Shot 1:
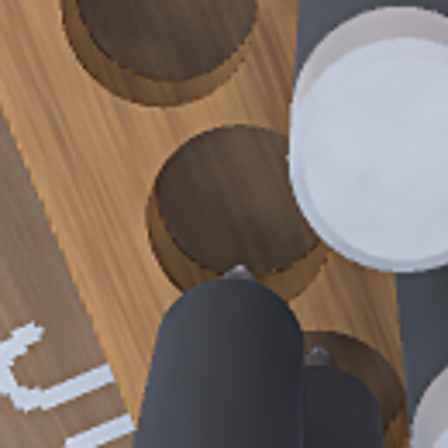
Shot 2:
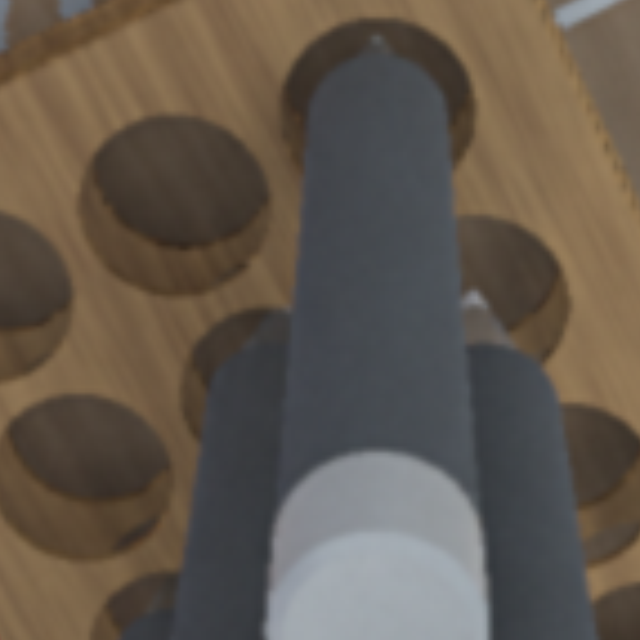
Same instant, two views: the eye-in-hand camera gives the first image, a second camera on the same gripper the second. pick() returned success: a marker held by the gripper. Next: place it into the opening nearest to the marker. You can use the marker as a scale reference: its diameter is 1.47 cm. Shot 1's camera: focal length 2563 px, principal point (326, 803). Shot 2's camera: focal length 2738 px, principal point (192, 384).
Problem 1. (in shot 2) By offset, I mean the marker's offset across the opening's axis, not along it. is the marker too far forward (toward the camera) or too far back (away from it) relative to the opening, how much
too far forward, 3.8 mm
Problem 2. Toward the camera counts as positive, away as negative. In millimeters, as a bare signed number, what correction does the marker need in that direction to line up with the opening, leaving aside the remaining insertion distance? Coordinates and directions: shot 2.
-3.8
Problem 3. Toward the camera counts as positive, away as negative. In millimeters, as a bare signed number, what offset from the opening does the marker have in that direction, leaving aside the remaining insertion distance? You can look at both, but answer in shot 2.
3.8
